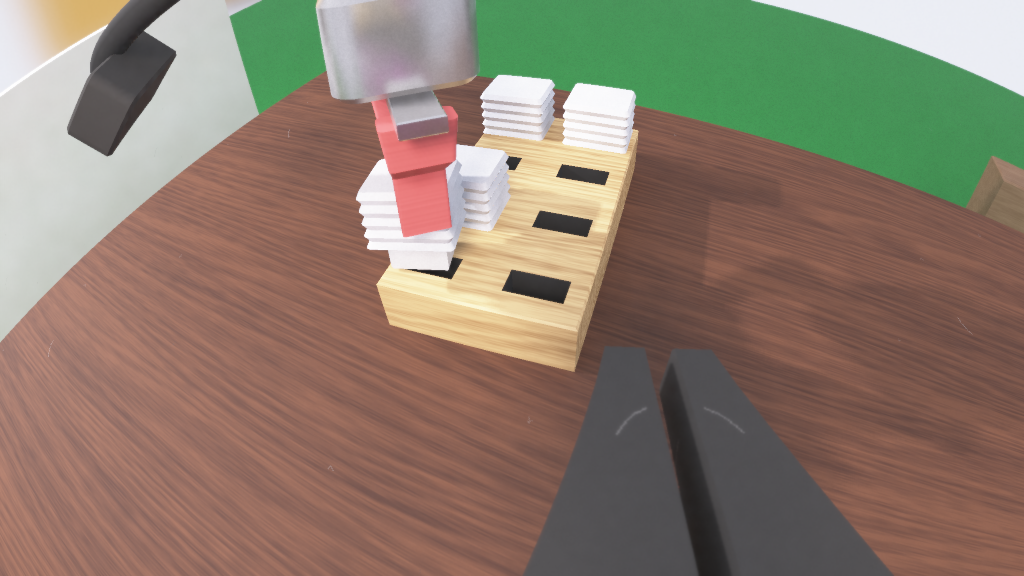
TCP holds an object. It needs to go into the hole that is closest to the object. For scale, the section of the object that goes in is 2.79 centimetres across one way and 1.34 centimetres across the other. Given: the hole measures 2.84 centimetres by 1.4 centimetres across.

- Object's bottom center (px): (423, 260)
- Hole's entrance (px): (430, 263)
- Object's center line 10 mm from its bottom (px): (420, 243)
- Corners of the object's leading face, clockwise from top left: (400, 252), (453, 253), (447, 270), (393, 268)
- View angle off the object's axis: 53 degrees
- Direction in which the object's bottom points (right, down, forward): [0.03, 0.77, 0.64]
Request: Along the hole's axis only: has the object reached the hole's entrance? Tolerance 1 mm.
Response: Yes
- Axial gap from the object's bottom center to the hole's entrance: 0.8 mm
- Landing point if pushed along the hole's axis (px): (423, 262)
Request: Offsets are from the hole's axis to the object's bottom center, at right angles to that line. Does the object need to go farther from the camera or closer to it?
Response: Closer to the camera, by 1.7 mm.
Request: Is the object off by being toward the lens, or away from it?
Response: Away from the lens, 1.7 mm.
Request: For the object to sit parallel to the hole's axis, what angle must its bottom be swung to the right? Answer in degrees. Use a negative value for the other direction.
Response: 2
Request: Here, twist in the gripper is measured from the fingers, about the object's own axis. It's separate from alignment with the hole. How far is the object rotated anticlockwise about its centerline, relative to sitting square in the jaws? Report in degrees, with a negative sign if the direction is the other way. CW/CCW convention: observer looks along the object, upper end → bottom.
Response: -24
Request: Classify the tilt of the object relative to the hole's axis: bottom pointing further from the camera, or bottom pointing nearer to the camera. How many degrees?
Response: Nearer, 6 degrees
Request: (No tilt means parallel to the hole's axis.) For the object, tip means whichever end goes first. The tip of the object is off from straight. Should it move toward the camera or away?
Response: away
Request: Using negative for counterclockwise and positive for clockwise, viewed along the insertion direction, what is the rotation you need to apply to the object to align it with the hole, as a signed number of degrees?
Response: +13°
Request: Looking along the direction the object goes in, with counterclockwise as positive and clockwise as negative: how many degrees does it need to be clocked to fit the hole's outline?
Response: -13°
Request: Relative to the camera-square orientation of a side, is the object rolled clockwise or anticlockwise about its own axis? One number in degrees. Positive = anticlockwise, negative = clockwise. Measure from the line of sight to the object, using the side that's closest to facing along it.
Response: -20
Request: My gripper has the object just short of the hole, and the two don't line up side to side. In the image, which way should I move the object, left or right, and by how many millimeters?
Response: Right, 2.8 mm
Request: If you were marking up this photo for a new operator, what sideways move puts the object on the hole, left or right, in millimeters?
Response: Right, 2.8 mm
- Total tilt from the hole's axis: 6 degrees
